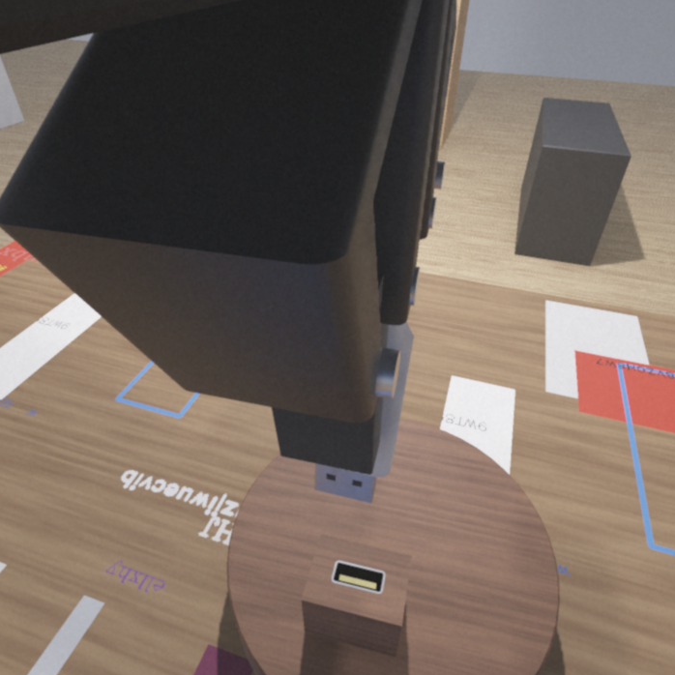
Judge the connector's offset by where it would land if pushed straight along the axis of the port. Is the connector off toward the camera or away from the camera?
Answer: toward the camera
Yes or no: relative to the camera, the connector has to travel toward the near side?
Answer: No
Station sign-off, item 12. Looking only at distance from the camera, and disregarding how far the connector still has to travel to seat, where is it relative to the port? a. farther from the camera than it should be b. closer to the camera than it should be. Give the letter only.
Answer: b
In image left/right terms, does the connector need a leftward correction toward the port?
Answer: No
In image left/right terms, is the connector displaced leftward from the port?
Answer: Yes
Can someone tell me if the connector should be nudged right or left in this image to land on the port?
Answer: It should be nudged right.
